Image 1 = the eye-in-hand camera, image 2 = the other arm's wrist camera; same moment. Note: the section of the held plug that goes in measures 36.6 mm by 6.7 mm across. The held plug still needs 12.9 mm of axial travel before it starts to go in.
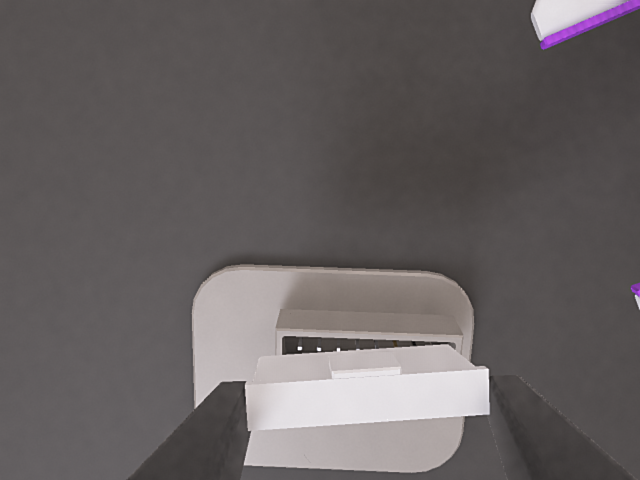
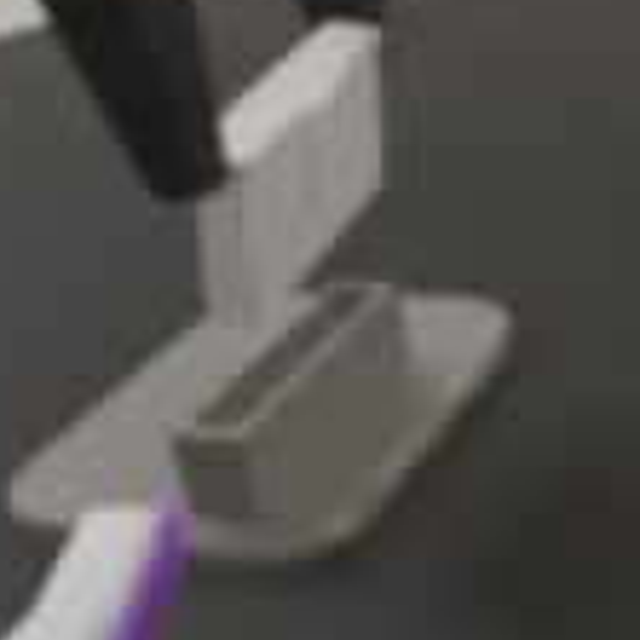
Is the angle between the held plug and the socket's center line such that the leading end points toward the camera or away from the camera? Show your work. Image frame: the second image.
If it were straight, the held plug would be seen about 70° from end-on
It's seen about 60° from end-on
Its rear end leans 70 - 60 = 10° toward the camera, so its leading end points away from the camera
So: away
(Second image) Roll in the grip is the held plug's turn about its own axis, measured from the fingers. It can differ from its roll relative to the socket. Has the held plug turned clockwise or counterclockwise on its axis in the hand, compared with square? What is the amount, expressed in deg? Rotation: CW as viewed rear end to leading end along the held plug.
counterclockwise, 1 deg
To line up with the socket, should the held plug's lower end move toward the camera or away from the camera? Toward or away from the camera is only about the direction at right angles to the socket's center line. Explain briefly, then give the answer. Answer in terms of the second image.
The second image: leading end at (300, 245), socket at (288, 352)
The first image: leading end at (355, 367), socket at (368, 354)
Let g be the gap along the axis, d the offset away from the second image's camera, and s the offset to the right in the second image
s ≈ 4.4 mm
In the second image it looks 12.0 mm out along the axis: 0.91 g + 0.41 d - 0.01 s = 12.0
In the first image it looks -2.6 mm across the axis (right is positive): -0.89 d - 0.45 s = -2.6
Solving: g = 12.9 mm, d = 0.7 mm
So: toward
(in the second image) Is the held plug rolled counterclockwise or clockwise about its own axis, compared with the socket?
counterclockwise
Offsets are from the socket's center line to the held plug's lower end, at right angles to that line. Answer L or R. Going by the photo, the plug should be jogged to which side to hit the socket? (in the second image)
L
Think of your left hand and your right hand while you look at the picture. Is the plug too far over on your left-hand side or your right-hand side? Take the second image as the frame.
It's too far over on the right-hand side.
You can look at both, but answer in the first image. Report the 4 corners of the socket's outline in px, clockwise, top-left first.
(282, 335), (456, 342), (453, 372), (281, 365)
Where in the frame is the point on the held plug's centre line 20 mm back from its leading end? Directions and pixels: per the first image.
(368, 398)
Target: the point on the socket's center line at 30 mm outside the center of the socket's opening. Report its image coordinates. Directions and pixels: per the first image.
(376, 432)
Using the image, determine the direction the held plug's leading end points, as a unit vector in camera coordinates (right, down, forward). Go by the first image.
[-0.04, -0.04, 1.00]
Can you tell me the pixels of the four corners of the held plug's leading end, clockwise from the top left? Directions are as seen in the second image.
(334, 174), (382, 182), (260, 330), (206, 319)
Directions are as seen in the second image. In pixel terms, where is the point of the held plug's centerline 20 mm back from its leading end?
(291, 92)
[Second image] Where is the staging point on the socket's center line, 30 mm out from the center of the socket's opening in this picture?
(232, 120)
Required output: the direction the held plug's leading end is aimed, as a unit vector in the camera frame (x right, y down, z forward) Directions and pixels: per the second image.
[0.03, 0.85, 0.52]
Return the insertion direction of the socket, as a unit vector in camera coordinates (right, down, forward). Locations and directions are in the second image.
[0.19, 0.90, 0.38]
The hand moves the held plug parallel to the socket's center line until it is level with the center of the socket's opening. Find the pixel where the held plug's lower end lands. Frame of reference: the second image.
(323, 342)
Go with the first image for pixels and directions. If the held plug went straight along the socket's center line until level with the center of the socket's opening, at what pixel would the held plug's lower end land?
(353, 339)
